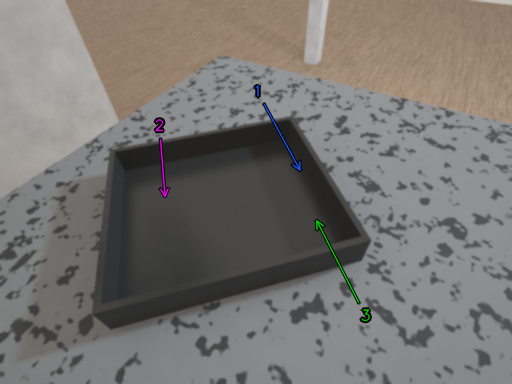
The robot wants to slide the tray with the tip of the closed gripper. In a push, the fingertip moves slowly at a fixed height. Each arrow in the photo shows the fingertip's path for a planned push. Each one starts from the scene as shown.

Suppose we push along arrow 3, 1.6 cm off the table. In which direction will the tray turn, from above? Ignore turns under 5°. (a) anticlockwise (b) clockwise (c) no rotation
a

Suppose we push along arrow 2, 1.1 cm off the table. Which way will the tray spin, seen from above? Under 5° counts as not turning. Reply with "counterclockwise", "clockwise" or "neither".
counterclockwise
